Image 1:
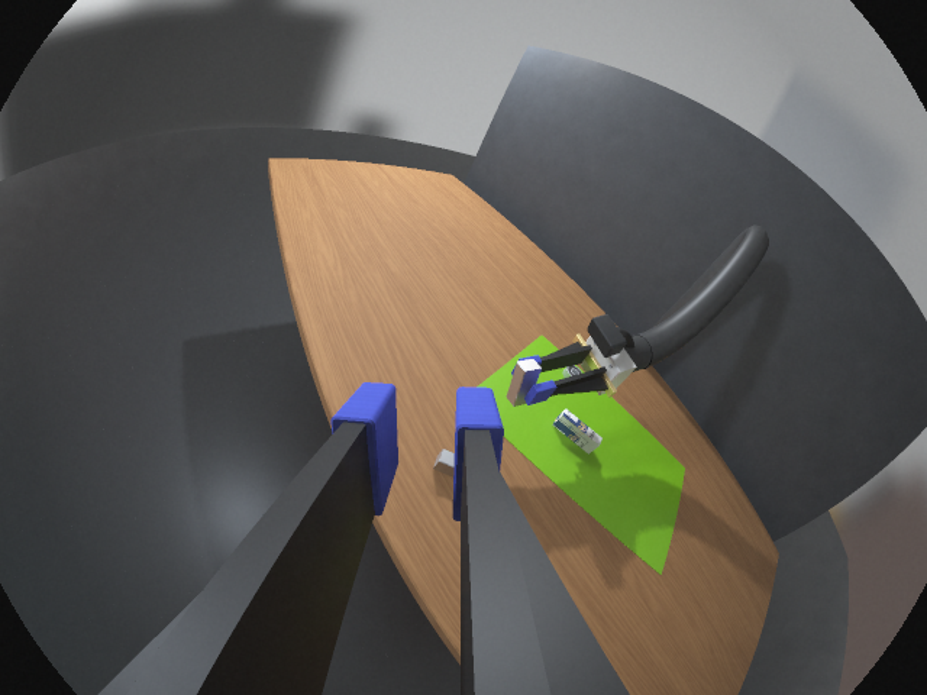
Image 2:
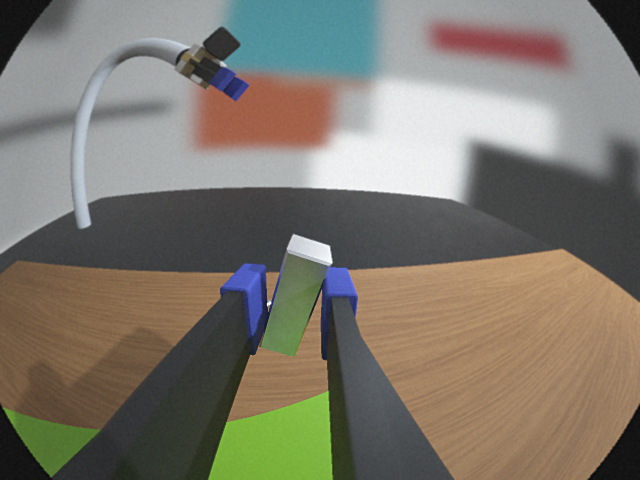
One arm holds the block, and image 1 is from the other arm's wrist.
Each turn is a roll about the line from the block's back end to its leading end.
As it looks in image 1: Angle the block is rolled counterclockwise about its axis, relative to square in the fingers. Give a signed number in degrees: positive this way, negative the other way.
16
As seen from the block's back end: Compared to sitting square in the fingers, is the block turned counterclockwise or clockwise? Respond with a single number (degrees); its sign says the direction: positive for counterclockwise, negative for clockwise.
-16
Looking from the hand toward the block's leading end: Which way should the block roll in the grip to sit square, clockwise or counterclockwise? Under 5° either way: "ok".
counterclockwise
